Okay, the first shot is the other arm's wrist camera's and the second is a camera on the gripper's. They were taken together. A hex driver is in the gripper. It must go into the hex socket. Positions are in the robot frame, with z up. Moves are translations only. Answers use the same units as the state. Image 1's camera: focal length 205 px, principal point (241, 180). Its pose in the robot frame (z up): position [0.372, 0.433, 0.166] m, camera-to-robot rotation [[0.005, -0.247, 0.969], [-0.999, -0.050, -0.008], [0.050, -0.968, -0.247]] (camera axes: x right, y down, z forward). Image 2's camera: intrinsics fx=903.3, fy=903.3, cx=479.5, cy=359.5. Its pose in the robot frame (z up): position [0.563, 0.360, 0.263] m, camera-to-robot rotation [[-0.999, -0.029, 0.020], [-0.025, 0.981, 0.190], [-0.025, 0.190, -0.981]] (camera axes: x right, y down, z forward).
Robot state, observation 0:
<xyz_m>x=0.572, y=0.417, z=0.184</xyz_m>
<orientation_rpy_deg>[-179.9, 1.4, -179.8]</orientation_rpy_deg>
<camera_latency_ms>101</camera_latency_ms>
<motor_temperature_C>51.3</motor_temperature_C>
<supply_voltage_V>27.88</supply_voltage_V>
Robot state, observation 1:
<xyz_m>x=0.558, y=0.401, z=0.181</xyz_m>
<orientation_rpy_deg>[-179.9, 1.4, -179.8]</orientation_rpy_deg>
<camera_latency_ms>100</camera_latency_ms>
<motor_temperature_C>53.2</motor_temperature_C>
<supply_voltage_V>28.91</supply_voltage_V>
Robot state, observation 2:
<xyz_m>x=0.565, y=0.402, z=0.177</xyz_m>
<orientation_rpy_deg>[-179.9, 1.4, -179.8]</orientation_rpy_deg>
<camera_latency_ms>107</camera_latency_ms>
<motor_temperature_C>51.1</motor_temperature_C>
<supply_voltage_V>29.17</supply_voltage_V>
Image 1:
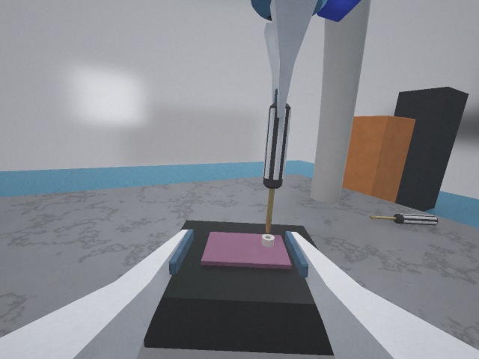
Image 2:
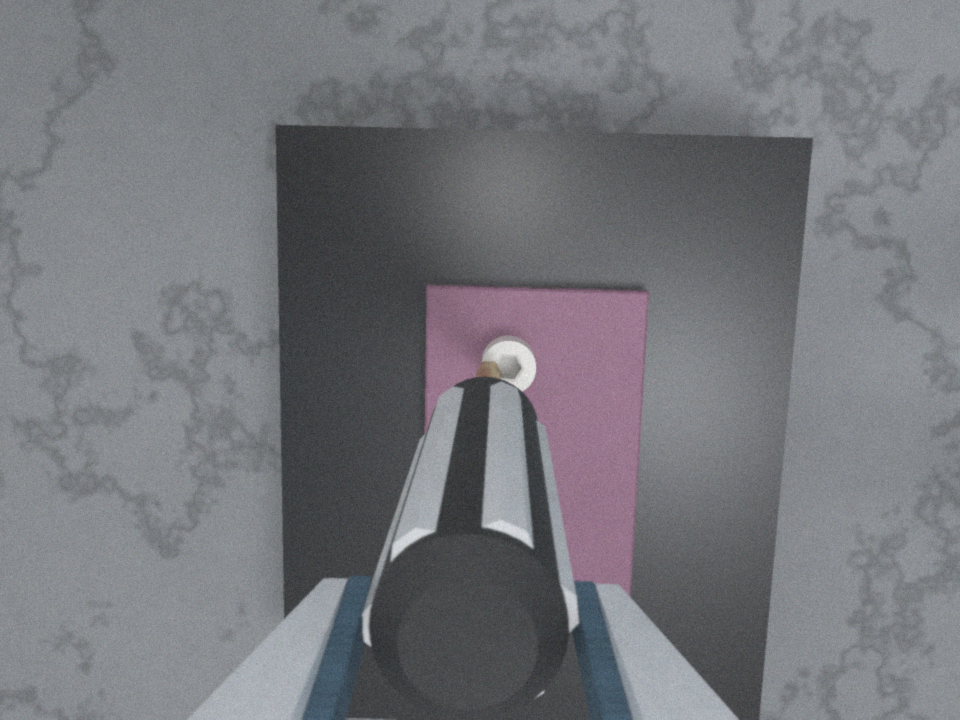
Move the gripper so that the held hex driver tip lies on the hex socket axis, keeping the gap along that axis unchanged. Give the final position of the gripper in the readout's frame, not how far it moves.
x=0.561, y=0.402, z=0.177

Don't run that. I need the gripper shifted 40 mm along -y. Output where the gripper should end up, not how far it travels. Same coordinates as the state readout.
x=0.565, y=0.362, z=0.177
